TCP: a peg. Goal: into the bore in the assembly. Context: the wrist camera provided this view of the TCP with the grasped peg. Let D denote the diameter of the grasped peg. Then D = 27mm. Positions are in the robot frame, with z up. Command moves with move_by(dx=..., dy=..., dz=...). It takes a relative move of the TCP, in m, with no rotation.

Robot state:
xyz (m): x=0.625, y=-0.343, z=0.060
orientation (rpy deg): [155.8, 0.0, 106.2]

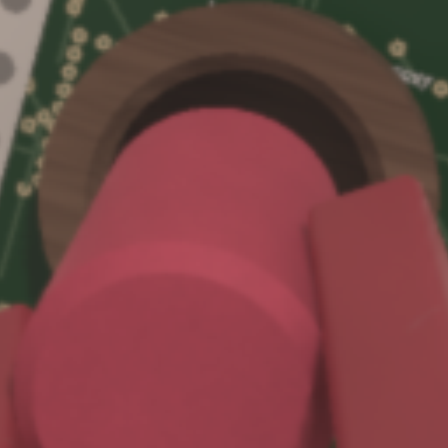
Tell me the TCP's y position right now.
-0.343
